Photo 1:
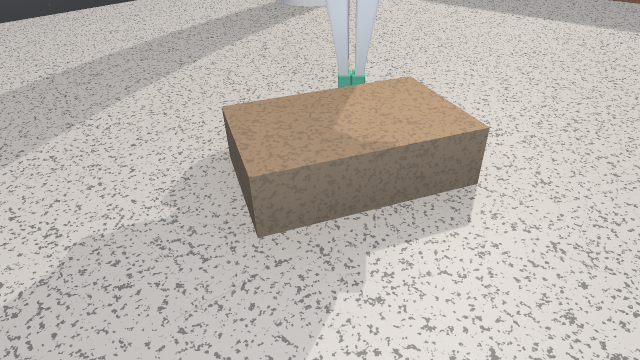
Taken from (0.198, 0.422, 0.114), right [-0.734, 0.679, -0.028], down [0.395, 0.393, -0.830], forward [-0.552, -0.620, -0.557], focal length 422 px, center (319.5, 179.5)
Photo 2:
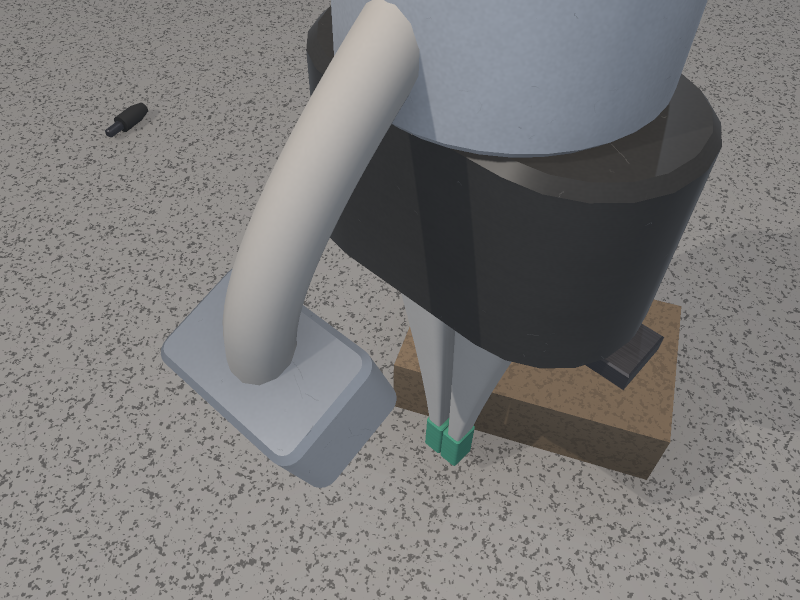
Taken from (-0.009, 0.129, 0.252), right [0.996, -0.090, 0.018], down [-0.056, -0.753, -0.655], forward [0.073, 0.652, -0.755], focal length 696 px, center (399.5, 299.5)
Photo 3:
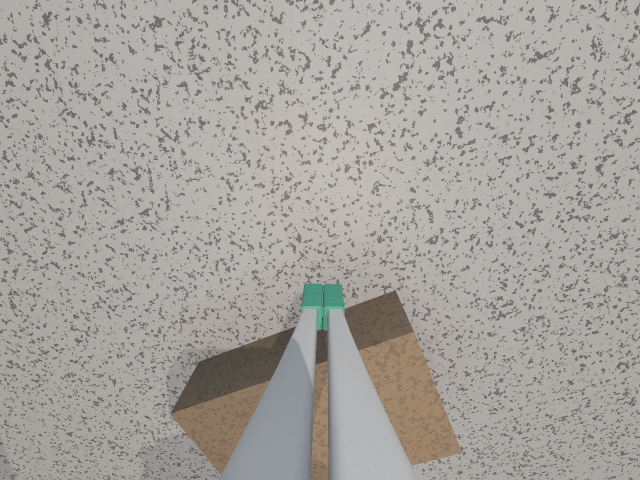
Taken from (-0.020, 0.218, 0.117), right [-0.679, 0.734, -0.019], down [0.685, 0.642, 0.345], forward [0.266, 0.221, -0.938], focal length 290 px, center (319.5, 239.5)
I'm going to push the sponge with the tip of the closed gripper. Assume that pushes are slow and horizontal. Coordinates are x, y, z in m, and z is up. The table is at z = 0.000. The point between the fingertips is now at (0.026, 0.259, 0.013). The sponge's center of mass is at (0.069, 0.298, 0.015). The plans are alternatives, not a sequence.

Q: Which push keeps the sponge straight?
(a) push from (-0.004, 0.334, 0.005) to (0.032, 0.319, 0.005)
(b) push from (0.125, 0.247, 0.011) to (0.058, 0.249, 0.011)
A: (a)

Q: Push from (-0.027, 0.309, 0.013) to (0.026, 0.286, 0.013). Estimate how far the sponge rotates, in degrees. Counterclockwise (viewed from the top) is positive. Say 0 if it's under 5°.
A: 11

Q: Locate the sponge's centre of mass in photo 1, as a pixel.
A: (346, 144)
